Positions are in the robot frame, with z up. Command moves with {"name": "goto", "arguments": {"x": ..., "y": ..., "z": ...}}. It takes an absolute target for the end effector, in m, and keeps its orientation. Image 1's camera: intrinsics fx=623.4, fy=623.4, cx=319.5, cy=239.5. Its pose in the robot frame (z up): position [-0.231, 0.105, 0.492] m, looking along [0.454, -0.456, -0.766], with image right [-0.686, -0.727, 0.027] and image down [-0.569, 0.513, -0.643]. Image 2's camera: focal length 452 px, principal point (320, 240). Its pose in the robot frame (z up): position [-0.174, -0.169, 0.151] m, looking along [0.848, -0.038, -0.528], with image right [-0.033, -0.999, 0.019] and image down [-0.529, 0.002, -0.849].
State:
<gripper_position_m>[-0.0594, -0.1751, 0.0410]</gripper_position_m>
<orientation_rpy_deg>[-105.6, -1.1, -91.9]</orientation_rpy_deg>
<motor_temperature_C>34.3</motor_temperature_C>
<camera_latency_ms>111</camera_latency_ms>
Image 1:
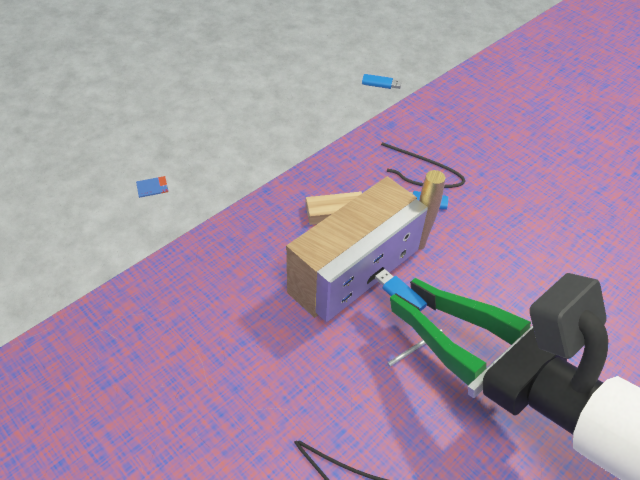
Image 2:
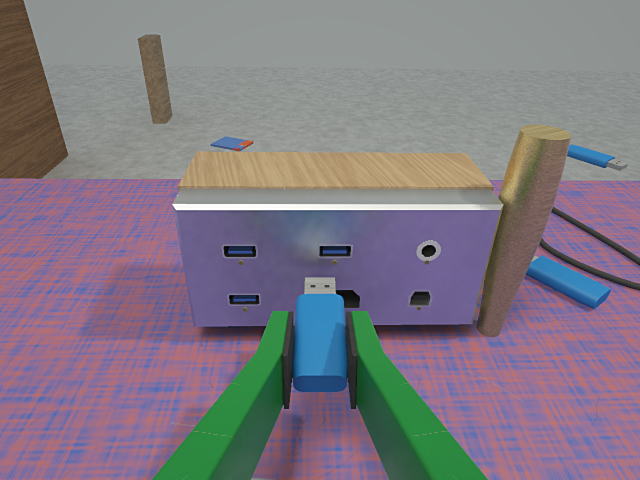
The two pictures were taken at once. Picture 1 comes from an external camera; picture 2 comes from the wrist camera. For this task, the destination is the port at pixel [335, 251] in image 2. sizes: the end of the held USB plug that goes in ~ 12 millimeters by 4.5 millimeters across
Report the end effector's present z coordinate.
0.0410
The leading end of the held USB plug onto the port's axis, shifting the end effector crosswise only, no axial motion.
{"name": "goto", "arguments": {"x": -0.0594, "y": -0.1813, "z": 0.0499}}
